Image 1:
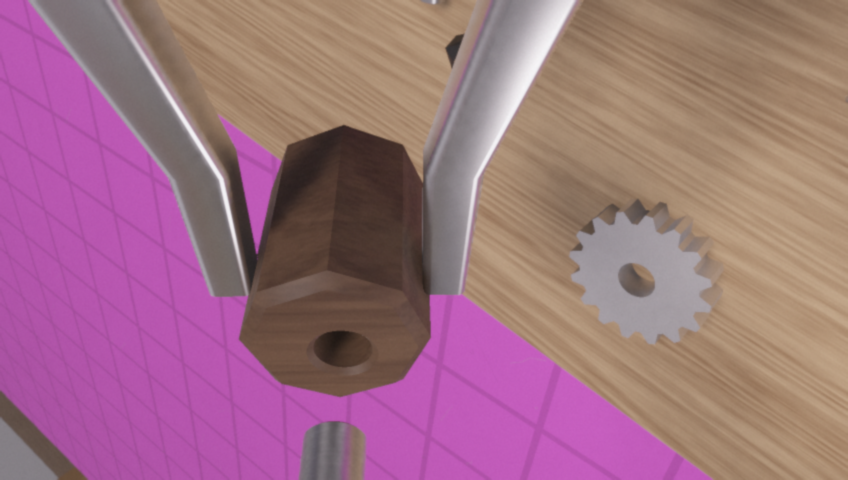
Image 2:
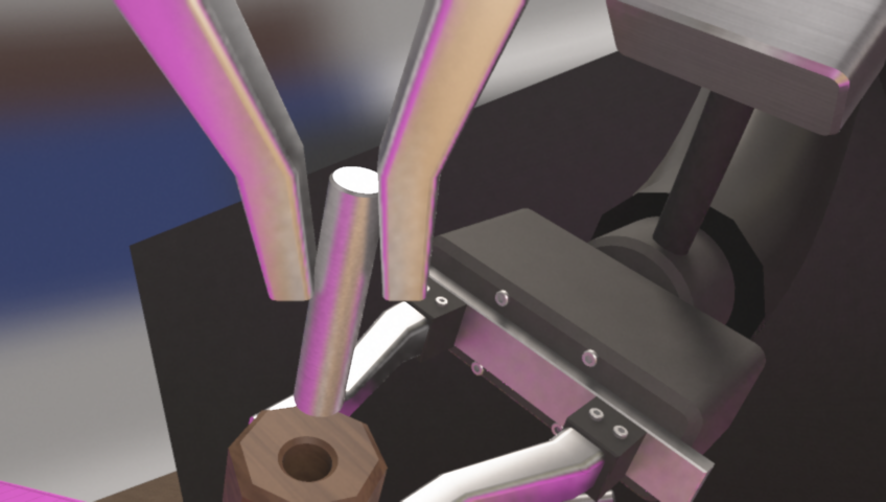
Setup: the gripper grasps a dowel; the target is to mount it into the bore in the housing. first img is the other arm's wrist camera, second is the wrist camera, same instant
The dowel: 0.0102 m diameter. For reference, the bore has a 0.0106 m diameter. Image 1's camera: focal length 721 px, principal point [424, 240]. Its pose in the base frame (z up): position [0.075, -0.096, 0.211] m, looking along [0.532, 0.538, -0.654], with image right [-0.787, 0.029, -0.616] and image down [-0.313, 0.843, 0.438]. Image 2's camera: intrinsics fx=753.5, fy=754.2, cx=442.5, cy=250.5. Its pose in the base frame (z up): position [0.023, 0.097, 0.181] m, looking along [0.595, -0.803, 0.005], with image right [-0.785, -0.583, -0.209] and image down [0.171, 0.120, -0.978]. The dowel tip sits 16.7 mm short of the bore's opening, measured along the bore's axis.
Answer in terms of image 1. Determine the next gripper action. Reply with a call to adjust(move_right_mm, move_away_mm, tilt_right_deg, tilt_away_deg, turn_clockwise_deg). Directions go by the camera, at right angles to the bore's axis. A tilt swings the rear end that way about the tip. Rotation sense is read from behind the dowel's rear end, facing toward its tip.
adjust(0.1, -0.1, 0, 0, 0)

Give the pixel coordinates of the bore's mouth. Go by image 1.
[342, 353]

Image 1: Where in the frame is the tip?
[335, 436]

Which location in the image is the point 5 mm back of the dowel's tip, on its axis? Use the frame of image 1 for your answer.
[333, 464]

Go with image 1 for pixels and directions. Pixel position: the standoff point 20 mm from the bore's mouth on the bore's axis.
[334, 454]

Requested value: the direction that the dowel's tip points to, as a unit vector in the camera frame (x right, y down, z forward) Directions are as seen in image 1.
[-0.02, -0.68, 0.74]

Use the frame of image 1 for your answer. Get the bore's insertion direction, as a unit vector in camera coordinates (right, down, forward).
[-0.02, -0.68, 0.74]

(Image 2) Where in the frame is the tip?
[318, 400]

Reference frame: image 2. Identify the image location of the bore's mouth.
[308, 458]

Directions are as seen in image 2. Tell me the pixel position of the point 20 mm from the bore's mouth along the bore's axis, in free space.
[321, 388]

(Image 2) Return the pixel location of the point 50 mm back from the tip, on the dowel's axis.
[359, 182]

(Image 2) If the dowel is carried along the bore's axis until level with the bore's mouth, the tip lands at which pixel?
[307, 458]

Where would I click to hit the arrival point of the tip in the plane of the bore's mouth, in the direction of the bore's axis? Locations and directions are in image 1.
[342, 354]
